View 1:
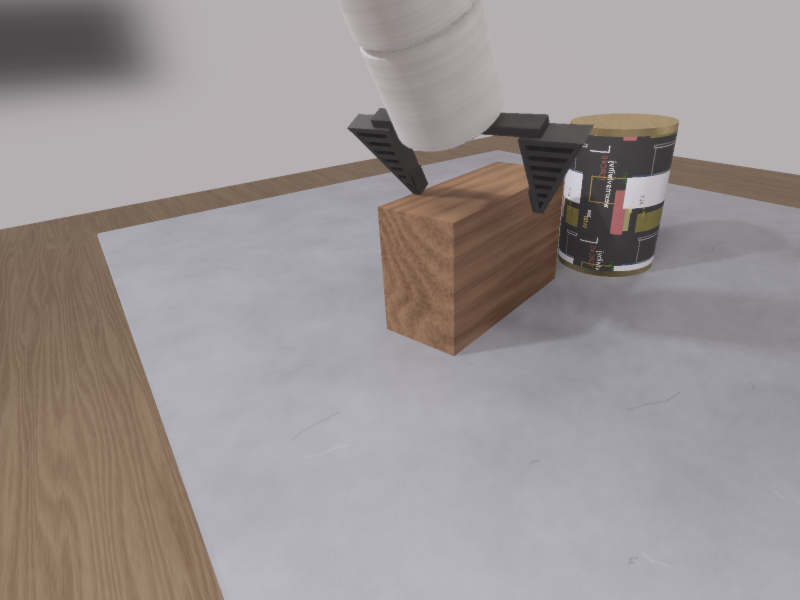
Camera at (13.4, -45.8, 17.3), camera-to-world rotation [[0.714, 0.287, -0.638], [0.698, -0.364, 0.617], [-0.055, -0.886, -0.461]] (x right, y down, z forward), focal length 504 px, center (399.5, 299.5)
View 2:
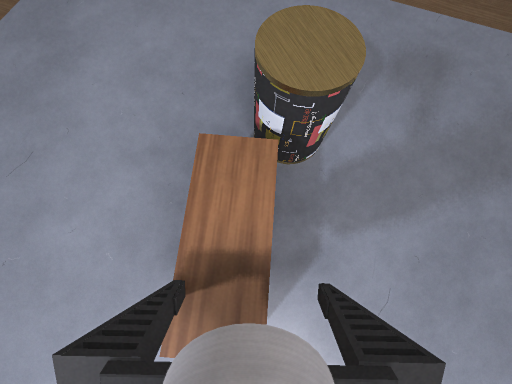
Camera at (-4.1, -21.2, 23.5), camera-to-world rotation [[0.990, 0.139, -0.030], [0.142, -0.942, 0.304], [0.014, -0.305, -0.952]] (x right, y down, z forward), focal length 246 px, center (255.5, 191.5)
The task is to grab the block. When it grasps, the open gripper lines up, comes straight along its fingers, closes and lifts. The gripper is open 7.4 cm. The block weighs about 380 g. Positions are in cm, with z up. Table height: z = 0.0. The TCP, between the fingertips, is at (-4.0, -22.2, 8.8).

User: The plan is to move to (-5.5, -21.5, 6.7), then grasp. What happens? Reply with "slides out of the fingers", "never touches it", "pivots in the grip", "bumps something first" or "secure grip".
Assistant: secure grip
